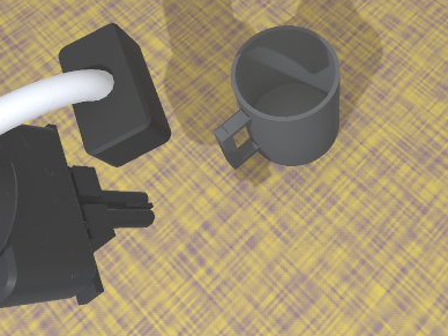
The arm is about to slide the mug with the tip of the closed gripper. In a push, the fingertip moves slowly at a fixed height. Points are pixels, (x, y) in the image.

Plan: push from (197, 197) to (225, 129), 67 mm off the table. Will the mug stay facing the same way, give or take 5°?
No.

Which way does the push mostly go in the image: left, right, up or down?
up
